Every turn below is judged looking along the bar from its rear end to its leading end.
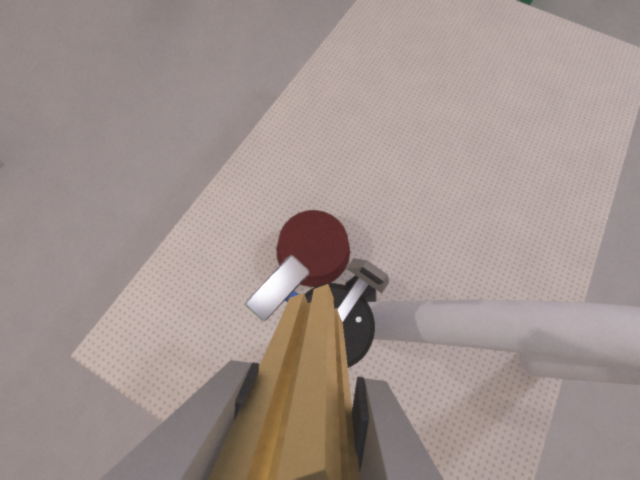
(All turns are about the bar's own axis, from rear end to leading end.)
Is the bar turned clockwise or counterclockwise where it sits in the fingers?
counterclockwise

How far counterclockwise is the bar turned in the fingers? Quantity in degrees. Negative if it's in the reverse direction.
+27
